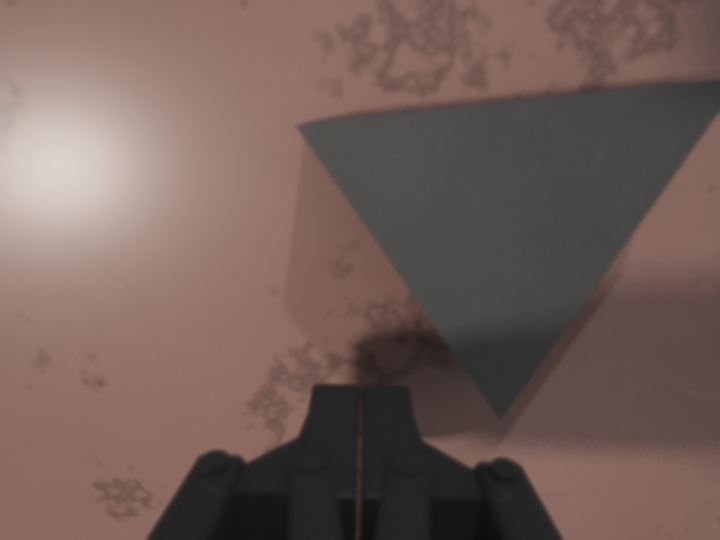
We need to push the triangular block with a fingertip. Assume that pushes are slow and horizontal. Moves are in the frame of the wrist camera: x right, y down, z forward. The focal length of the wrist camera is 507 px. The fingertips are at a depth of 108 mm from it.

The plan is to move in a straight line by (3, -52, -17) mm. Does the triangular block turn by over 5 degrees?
Yes.

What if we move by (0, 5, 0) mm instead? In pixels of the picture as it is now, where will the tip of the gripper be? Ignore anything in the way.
(360, 453)

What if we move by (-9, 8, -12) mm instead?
(313, 491)

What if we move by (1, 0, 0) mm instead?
(367, 431)

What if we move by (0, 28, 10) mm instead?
(360, 539)

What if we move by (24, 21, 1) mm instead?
(472, 526)
